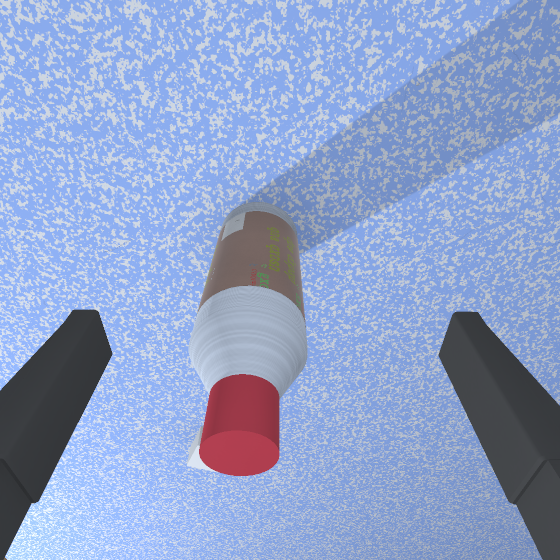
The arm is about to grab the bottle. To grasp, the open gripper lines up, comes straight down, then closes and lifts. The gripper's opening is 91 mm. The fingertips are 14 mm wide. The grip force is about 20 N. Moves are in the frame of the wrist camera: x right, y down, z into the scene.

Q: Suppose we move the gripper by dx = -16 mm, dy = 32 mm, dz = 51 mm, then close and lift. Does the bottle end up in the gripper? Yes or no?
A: Yes

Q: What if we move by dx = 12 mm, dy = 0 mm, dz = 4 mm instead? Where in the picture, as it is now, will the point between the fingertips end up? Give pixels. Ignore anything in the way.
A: (320, 331)

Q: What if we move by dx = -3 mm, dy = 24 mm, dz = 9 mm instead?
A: (266, 412)

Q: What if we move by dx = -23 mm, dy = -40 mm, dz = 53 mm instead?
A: (220, 218)

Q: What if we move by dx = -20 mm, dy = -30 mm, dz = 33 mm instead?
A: (222, 236)

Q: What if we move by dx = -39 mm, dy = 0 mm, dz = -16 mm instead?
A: (103, 343)

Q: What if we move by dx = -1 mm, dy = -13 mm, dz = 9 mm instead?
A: (273, 284)

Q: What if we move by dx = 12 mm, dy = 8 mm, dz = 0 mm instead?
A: (322, 364)

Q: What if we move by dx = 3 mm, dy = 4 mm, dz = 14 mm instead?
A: (285, 339)
